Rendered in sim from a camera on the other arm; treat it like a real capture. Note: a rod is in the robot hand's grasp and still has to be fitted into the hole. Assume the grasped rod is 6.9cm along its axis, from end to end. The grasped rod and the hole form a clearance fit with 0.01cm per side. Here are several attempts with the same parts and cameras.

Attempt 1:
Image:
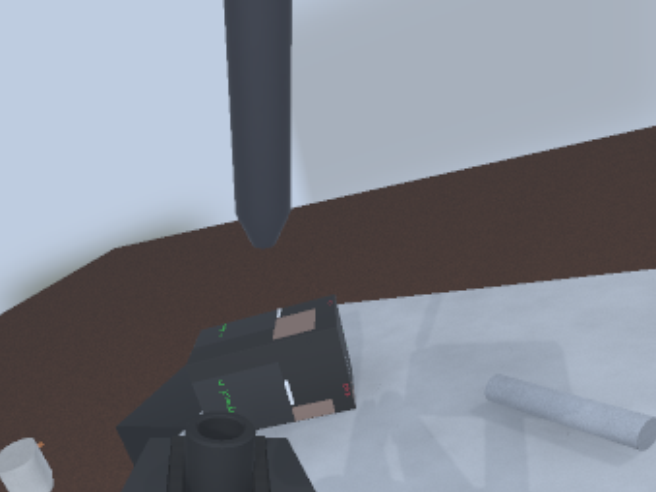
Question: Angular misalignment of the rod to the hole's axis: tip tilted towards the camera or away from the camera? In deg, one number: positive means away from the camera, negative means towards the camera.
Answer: +8

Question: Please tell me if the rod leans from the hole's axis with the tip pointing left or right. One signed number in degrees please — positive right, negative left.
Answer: +5
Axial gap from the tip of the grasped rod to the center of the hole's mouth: 27 mm

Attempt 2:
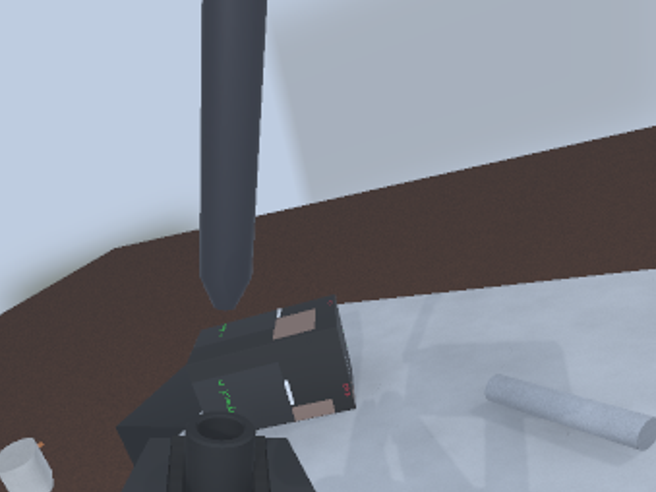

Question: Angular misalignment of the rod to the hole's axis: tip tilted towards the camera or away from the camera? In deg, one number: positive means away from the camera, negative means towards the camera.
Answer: 0

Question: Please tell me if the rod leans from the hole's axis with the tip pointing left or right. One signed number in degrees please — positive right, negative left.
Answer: 0
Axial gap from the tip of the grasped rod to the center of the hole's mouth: 19 mm

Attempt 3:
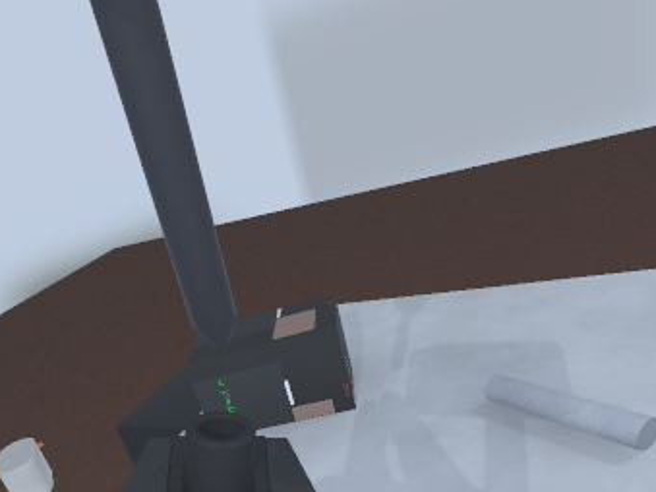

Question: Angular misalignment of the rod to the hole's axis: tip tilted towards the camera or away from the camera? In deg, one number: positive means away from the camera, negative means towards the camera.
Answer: +12

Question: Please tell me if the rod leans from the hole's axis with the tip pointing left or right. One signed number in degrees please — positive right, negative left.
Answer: +15
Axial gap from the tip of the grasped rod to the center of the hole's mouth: 10 mm

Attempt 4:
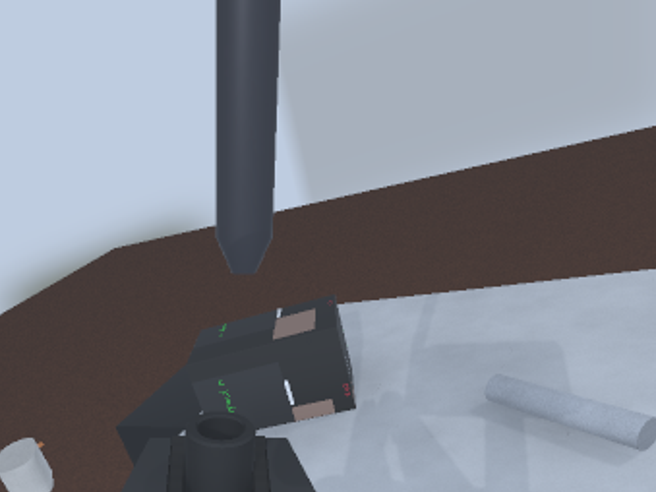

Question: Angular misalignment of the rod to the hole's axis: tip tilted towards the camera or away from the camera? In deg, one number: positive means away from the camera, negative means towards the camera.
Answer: -9

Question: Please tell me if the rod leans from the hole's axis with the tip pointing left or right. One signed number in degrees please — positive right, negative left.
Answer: +2
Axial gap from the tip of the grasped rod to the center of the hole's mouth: 24 mm

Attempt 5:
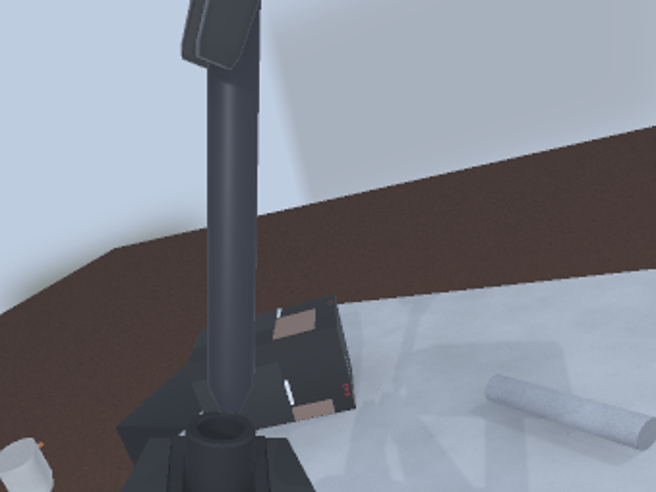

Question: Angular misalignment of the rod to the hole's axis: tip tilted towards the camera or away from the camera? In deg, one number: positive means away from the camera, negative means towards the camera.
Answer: -20

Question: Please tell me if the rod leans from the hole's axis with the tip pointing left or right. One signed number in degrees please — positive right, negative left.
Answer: +2
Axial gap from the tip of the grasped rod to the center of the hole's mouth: 2 mm

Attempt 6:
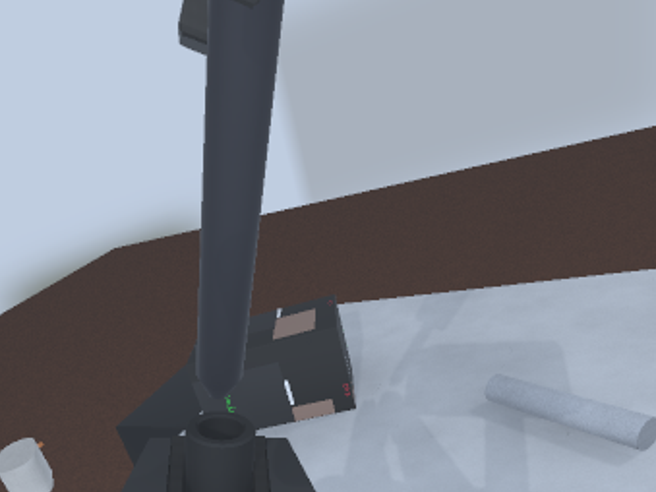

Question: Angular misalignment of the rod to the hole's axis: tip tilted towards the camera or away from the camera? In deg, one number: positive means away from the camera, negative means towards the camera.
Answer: +17

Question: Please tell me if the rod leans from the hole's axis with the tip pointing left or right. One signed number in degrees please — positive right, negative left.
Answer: -2
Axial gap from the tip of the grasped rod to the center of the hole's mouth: 4 mm

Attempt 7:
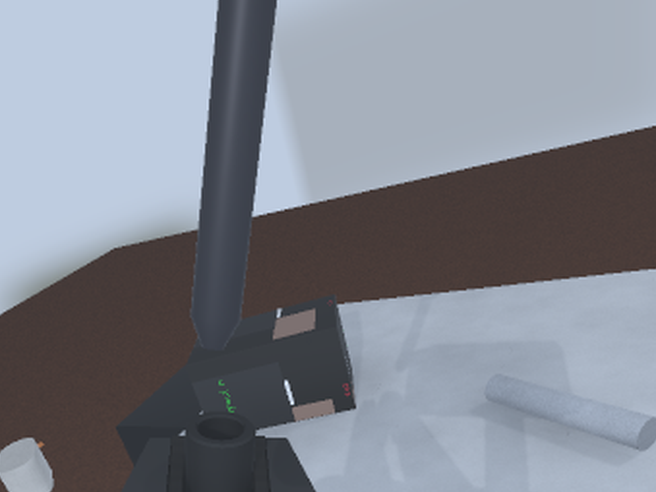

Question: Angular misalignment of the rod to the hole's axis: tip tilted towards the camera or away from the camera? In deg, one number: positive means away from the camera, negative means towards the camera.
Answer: -14

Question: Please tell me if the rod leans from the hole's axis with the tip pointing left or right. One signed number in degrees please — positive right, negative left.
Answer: -4
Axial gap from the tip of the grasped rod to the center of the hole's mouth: 13 mm
